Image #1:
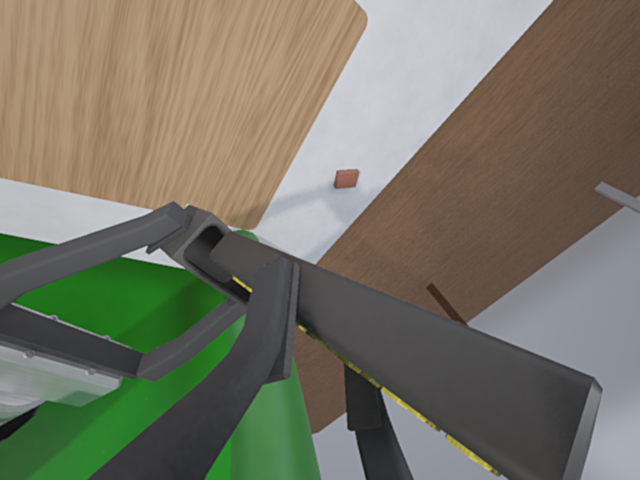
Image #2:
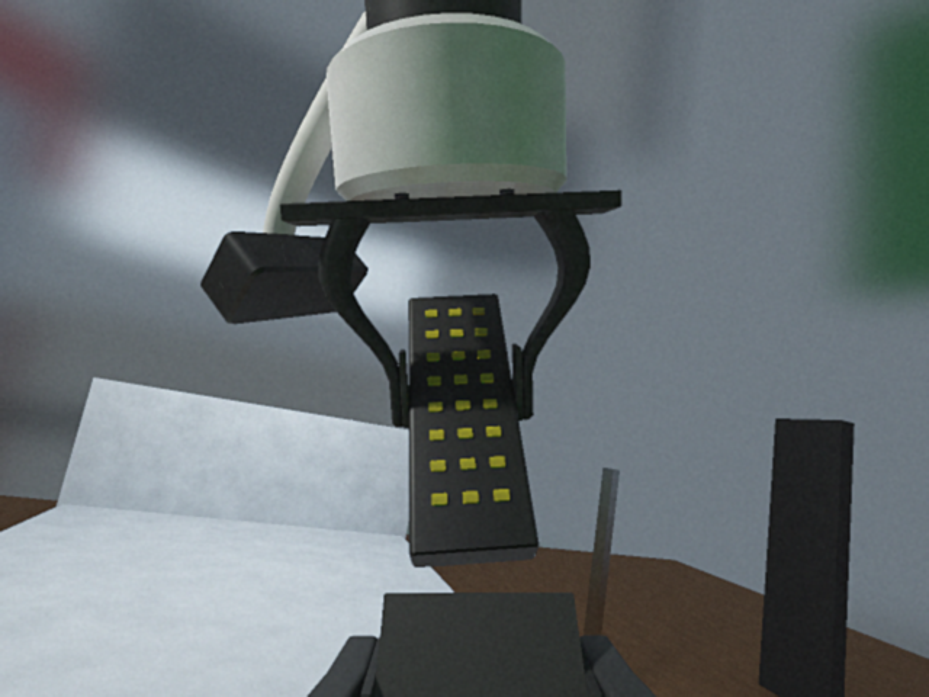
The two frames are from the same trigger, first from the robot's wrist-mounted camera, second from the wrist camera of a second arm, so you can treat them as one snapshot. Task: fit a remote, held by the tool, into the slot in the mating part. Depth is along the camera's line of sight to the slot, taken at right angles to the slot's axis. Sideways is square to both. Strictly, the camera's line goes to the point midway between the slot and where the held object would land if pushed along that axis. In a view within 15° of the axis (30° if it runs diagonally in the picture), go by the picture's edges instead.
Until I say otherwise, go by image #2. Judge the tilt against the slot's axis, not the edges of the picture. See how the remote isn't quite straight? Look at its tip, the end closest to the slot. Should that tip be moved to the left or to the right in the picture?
Left

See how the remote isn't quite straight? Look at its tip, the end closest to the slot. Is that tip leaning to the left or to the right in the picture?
Right

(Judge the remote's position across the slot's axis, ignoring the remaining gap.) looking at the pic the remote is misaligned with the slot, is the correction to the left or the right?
to the right

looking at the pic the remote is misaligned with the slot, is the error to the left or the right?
to the left

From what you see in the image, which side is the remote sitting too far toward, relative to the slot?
The left

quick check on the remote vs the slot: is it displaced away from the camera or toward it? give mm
away from the camera, 4 mm

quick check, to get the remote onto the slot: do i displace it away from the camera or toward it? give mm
toward the camera, 4 mm
